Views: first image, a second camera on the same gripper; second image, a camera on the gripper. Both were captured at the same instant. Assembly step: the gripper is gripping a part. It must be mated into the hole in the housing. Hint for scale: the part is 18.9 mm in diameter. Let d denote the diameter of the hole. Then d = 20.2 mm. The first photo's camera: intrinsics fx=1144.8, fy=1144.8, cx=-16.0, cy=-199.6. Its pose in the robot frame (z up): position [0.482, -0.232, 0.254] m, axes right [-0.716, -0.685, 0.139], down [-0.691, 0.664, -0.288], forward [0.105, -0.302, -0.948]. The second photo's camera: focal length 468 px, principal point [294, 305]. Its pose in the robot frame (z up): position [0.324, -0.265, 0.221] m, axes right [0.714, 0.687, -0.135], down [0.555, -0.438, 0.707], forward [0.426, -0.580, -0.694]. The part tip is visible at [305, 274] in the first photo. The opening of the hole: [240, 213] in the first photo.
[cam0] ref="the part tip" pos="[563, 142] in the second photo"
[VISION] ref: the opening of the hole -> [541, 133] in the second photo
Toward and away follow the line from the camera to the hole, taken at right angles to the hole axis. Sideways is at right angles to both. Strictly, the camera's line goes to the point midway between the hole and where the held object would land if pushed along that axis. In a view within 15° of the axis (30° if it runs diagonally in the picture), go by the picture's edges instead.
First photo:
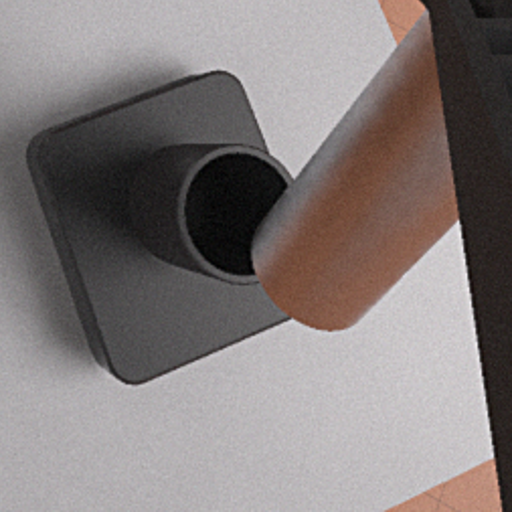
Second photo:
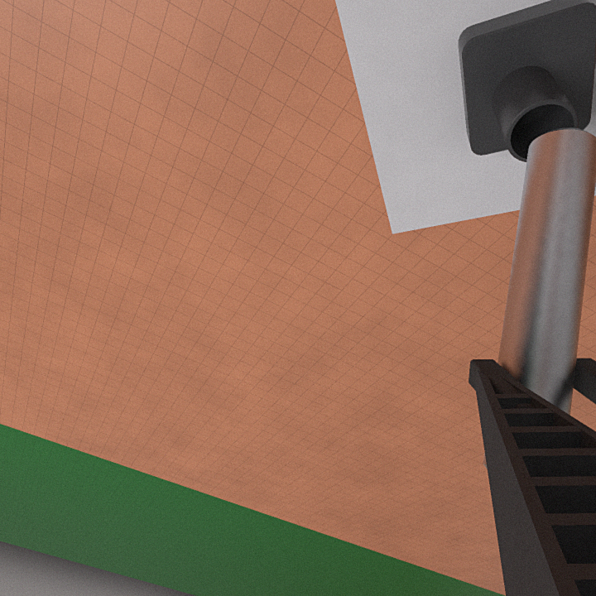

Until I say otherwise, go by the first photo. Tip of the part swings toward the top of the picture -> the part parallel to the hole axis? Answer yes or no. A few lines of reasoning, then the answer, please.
Tip at [305, 274]
30 mm back along its center line: [397, 169]
If it were straight, that would be at [401, 299]
The difference has a component of 128.0 px toward the top of the picture
At about 8.03 px/mm, that's 128.0 / 8.03 = 15.9 mm
Its rear end leans asin(15.9 / 30) = 32° that way, so its tip points toward the bottom of the picture
Answer: Yes
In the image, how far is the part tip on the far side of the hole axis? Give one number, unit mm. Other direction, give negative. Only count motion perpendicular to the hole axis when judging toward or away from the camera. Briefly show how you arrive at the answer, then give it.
The first photo: tip at [305, 274], hole at [240, 213]
The second photo: tip at [563, 142], hole at [541, 133]
Let g be the gap along the axis, d the offset away from the first photo's camera, and s the offset downward in the first photo
s ≈ 7.2 mm
In the first photo it looks 10.1 mm out along the axis: 0.34 g + 0.94 d - 0.05 s = 10.1
In the second photo it looks 5.8 mm out along the axis: 0.51 g - 0.68 d - 0.53 s = 5.8
Solving: g = 22.7 mm, d = 2.9 mm
Answer: +2.9
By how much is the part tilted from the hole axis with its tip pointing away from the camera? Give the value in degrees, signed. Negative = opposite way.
-1
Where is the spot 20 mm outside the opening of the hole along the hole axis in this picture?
[286, 220]
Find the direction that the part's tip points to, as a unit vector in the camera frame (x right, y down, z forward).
[-0.23, 0.74, 0.64]
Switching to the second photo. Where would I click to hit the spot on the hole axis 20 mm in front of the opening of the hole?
[556, 161]
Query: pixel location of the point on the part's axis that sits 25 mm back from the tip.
[554, 217]
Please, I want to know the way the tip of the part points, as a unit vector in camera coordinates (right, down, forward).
[0.23, -0.95, 0.21]
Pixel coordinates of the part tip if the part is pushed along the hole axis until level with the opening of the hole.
[545, 111]
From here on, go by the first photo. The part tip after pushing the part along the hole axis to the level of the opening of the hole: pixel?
[251, 260]
